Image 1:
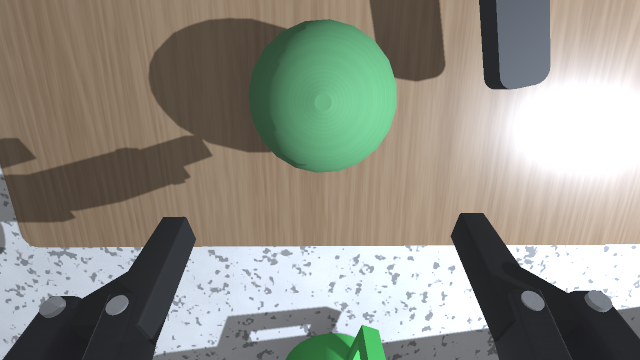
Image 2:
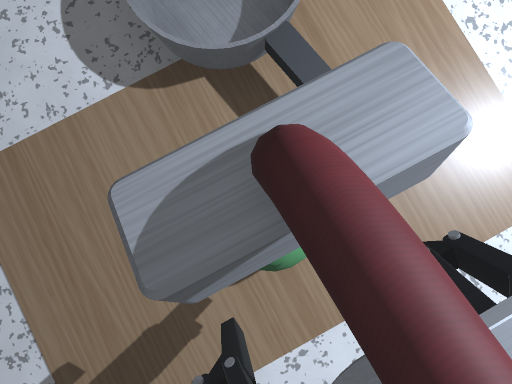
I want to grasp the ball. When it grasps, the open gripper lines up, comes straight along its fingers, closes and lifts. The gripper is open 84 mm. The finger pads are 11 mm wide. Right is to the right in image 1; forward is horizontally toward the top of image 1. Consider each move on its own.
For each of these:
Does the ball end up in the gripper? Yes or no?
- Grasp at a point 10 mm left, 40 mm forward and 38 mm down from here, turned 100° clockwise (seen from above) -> No
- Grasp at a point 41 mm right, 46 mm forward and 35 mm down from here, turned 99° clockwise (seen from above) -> No
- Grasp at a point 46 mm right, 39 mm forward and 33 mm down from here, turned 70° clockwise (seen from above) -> No
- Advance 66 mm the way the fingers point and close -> Yes
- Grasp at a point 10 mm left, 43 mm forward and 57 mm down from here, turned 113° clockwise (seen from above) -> Yes
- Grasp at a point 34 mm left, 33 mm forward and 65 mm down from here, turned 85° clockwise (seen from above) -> No
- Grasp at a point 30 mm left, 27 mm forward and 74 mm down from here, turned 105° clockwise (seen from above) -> No
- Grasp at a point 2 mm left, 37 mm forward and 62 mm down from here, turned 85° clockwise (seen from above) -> Yes
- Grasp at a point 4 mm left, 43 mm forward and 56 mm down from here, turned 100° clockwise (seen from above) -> Yes
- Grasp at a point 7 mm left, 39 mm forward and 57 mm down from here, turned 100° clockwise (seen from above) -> Yes
